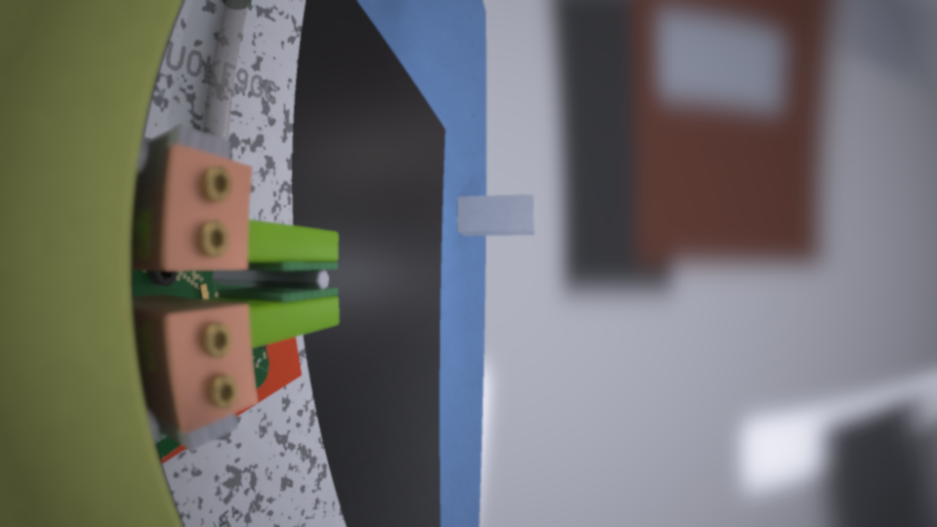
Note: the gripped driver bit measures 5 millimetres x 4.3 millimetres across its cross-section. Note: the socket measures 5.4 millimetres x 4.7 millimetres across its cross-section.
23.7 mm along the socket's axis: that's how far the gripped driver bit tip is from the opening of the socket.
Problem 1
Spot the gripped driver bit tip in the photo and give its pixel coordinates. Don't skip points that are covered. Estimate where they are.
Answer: (217, 276)

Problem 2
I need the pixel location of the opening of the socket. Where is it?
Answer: (166, 271)

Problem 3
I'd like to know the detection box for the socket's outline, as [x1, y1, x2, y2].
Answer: [160, 264, 172, 279]

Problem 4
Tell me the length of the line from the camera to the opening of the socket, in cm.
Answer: 13.1 cm

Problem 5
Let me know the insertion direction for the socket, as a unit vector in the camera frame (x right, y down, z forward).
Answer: [-0.98, 0.00, 0.21]

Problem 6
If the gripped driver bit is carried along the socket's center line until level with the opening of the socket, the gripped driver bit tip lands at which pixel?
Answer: (178, 274)

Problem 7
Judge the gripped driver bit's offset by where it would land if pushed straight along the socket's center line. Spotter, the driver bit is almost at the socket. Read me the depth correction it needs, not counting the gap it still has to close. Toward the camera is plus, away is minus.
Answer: +4.9 mm

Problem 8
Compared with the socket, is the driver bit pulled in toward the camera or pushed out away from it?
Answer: Pushed out

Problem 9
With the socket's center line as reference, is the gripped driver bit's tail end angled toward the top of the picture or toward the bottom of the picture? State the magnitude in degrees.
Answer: 0°

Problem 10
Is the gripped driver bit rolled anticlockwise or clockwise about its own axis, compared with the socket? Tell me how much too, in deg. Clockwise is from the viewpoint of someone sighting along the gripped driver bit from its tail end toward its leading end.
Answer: 0°
